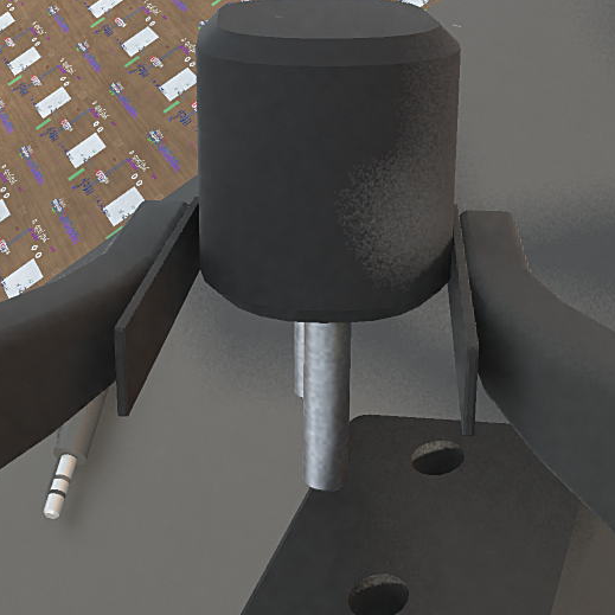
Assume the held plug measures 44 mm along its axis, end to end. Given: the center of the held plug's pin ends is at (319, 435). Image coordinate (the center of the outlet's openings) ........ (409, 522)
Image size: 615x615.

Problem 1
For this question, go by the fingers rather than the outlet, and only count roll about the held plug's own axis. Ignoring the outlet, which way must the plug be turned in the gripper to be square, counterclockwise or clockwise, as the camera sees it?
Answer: It must be turned clockwise in the gripper.
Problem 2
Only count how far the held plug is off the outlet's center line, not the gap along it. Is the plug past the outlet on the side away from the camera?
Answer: Yes
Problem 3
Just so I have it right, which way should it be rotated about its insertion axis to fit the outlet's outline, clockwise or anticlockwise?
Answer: Clockwise
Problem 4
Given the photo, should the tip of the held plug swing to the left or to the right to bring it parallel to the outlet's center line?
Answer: right
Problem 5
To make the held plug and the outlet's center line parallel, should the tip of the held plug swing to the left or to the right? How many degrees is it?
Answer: 14° right
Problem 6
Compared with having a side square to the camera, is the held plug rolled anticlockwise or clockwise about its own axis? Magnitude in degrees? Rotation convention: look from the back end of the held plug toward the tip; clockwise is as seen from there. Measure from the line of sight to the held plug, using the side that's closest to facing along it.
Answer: 4° anticlockwise
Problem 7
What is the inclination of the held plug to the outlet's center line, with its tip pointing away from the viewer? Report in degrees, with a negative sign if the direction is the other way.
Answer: -7
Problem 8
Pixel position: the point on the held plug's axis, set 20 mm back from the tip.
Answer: (321, 255)
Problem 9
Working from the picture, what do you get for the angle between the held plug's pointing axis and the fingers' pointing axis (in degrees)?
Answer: 90
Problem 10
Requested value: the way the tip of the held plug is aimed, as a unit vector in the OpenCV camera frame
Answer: [0.01, 0.96, 0.28]
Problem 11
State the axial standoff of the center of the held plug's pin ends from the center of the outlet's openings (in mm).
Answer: 2.2
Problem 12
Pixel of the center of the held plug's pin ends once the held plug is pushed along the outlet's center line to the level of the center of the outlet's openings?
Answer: (323, 452)
